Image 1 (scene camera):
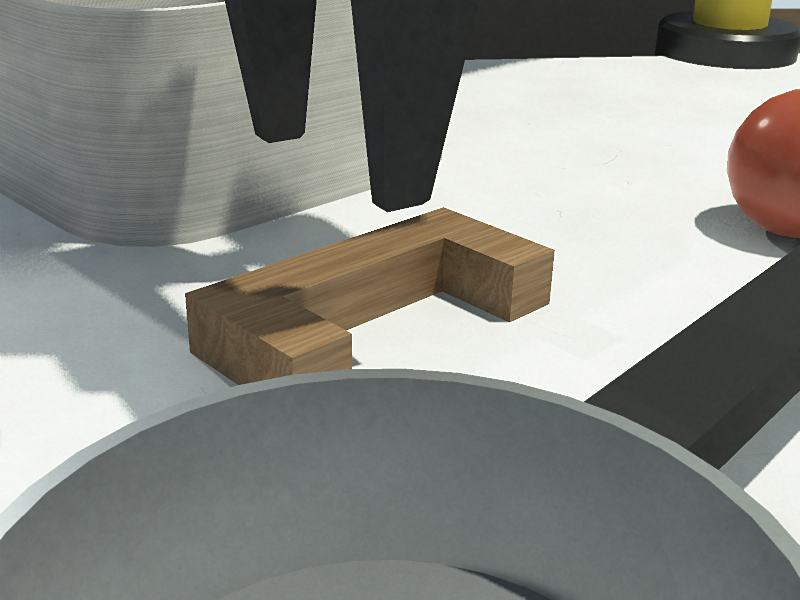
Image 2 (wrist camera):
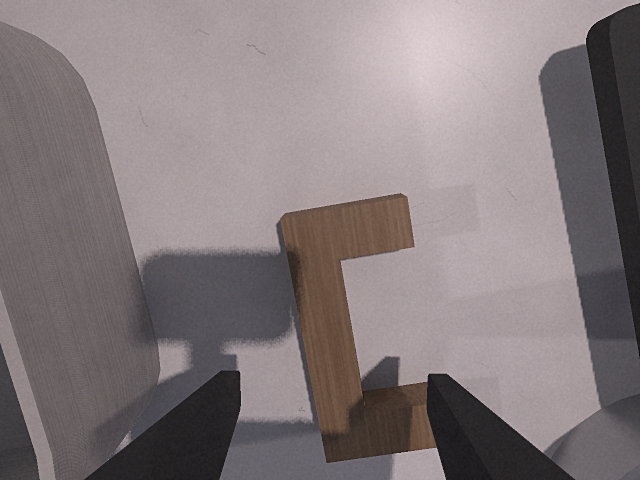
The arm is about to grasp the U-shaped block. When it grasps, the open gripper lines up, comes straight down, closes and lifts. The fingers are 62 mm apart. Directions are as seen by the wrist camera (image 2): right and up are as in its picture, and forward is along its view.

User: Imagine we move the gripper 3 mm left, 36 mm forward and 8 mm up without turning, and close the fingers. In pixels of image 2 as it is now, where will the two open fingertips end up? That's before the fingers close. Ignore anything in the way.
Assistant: (248, 341) and (400, 343)

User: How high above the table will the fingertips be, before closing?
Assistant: 10 mm

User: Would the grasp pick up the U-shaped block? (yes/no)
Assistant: yes

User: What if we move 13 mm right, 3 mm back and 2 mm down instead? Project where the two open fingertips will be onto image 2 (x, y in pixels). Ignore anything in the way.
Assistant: (280, 396) and (470, 399)

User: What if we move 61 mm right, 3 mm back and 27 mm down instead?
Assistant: (425, 473) and (617, 477)

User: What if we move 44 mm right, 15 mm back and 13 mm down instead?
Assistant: (376, 445) and (584, 450)
